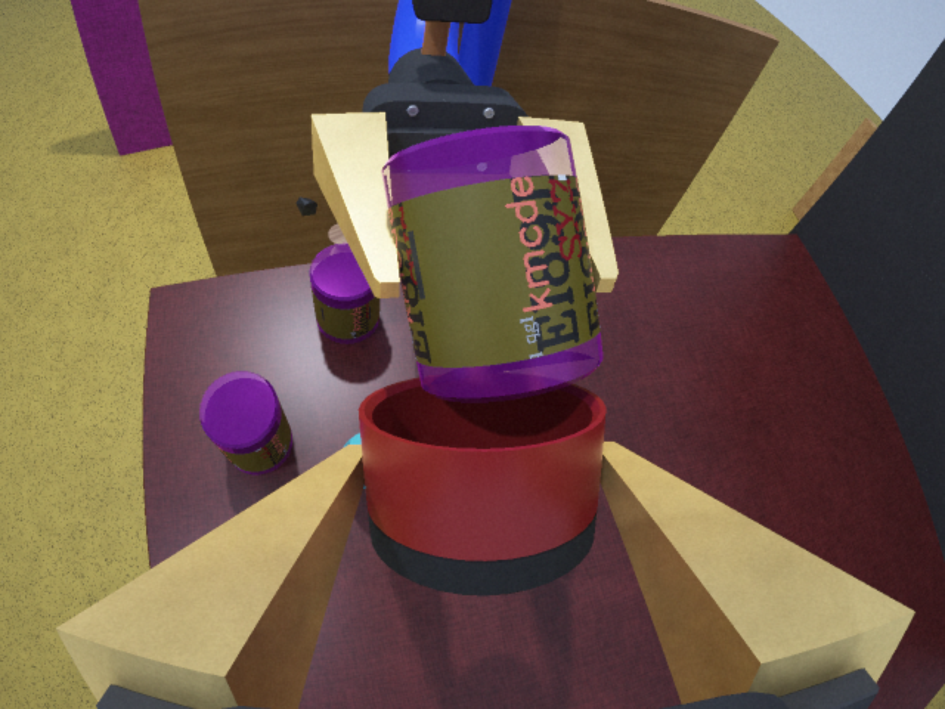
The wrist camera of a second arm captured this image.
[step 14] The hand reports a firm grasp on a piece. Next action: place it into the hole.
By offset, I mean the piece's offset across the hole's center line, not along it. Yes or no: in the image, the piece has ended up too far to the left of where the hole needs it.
No
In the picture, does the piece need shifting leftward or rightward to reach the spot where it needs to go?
It needs shifting leftward.
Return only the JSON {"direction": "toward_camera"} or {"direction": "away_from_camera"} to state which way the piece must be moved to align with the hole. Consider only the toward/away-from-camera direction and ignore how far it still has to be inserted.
{"direction": "toward_camera"}
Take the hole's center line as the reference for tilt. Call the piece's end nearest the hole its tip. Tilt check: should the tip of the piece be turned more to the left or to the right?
left
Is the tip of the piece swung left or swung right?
It's swung right.
